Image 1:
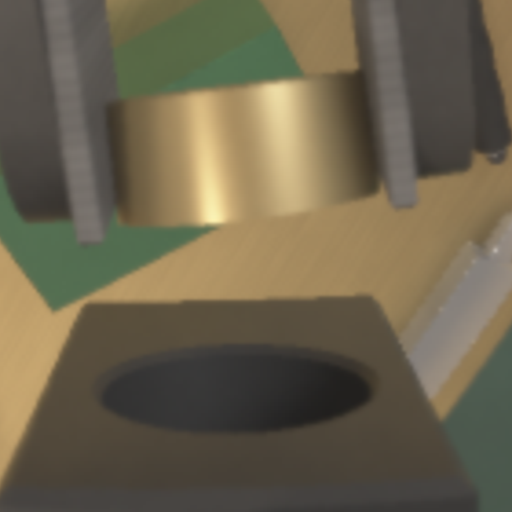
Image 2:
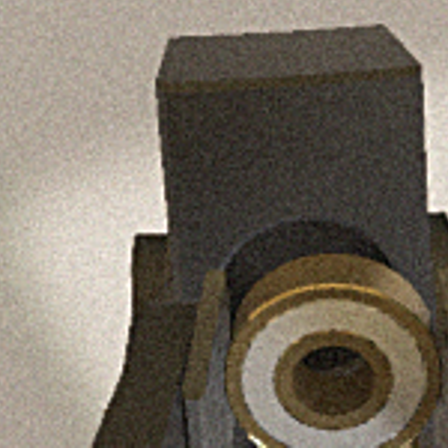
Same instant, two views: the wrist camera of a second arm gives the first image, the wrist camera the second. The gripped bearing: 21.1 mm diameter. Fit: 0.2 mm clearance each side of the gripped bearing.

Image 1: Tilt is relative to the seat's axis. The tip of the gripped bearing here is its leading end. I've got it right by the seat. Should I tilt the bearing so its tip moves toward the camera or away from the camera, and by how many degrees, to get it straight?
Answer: Tip away from the camera, 5.4°
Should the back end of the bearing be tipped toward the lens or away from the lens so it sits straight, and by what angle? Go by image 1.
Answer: Toward the lens, 5.4°
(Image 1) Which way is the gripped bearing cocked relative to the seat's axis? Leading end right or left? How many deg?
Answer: 5.7° right
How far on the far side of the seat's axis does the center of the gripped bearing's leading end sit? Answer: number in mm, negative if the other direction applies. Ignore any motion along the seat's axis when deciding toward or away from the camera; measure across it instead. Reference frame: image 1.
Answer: 2
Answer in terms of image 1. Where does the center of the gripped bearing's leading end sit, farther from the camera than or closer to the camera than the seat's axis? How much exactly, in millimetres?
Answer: 2 mm farther
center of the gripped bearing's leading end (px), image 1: (249, 207)
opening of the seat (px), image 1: (236, 384)
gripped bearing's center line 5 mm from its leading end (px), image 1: (242, 145)
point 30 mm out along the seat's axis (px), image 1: (227, 14)
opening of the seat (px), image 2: (308, 301)
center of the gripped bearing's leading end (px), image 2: (332, 343)
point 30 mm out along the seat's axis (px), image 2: (336, 435)
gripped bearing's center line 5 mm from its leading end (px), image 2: (332, 362)
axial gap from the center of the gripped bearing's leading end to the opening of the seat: 14 mm
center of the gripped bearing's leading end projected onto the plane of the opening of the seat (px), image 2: (319, 288)
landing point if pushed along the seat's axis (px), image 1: (253, 377)
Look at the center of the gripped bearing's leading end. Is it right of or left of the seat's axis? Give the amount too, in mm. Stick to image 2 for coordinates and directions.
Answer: 2 mm right
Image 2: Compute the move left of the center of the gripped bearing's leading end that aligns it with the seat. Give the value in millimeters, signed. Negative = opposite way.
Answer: 2
